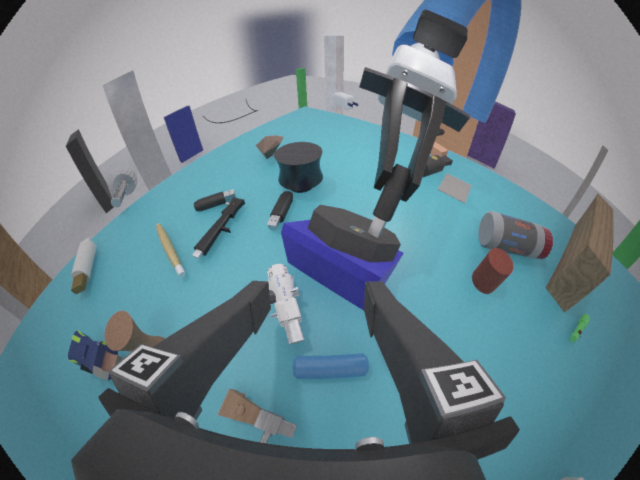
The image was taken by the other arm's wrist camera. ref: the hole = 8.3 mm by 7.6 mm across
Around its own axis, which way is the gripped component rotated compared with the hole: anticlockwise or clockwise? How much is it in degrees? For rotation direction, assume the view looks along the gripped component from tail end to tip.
Can't tell exactly from this view: somewhere between 31.0° clockwise and 6.0° anticlockwise. A closer look or another angle would help.
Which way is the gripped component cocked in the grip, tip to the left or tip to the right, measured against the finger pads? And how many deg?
0.0°
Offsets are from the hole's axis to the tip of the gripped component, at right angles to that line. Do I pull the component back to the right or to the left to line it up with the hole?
left
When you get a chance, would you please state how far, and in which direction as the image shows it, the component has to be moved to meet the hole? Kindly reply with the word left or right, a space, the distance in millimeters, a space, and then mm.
left 11.3 mm
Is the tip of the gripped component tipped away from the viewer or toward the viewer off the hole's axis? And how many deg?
3.1° away
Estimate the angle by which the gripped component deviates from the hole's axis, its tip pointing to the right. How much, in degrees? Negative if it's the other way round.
-1.4
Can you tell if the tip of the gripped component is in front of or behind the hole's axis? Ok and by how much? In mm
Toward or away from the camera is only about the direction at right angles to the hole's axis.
Can't tell exactly from this view: probably between 7.0 mm in front and 5.0 mm behind. A closer look or another angle would help.
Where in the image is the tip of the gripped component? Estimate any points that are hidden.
(373, 234)
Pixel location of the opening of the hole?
(356, 229)
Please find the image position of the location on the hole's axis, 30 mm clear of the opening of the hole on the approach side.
(374, 185)
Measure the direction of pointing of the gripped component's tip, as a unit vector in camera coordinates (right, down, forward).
[-0.33, 0.86, 0.39]
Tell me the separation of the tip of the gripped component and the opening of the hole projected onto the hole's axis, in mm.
1.4
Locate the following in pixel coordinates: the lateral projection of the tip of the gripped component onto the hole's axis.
(357, 227)
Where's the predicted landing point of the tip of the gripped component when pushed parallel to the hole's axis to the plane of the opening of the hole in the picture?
(372, 236)
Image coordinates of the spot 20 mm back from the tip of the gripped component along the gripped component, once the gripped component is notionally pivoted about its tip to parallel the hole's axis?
(386, 205)
